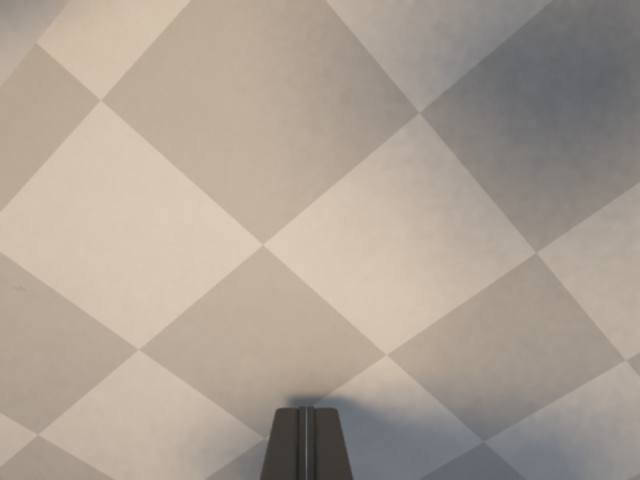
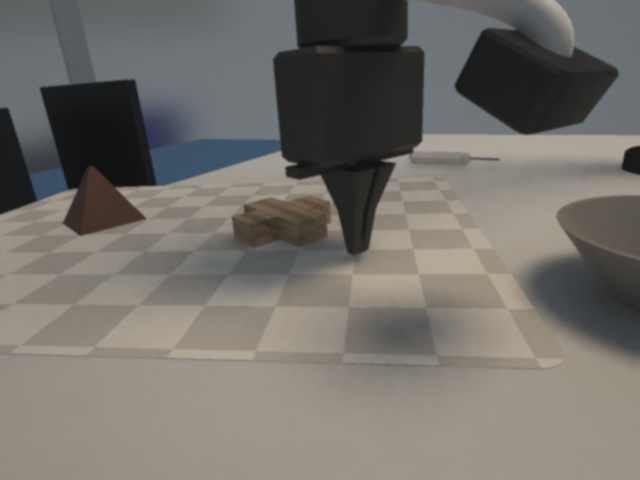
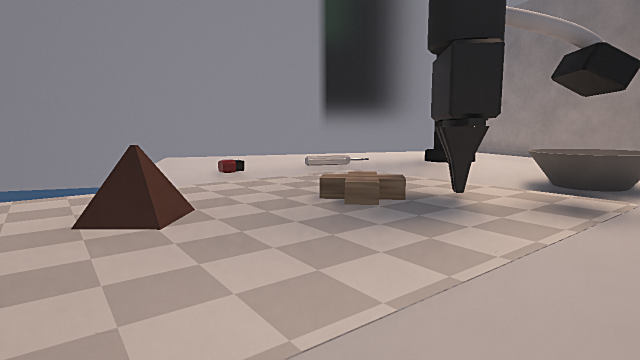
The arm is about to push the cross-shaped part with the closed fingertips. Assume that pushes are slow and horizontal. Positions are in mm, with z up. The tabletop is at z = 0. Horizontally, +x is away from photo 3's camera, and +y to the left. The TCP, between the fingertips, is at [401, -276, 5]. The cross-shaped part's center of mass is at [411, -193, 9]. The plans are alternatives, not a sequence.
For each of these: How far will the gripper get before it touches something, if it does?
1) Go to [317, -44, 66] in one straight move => All the way
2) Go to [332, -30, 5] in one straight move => About 45 mm
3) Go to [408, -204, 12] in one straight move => About 42 mm
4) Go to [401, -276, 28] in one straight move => All the way
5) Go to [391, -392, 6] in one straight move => All the way
